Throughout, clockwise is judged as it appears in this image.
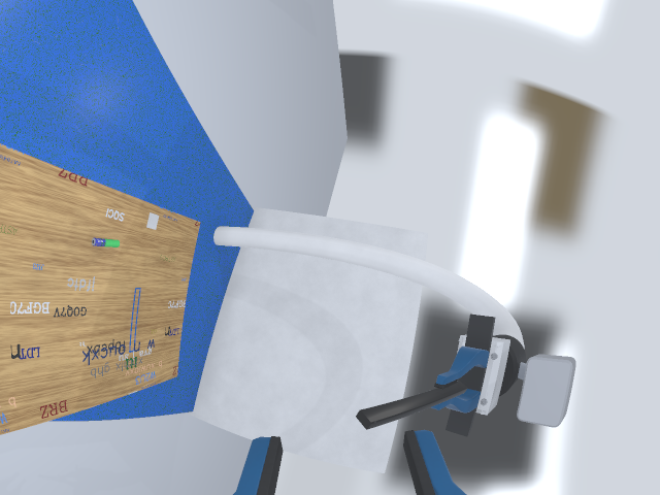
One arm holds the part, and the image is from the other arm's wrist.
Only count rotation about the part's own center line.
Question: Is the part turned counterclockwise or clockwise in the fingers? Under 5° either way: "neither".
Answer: Clockwise
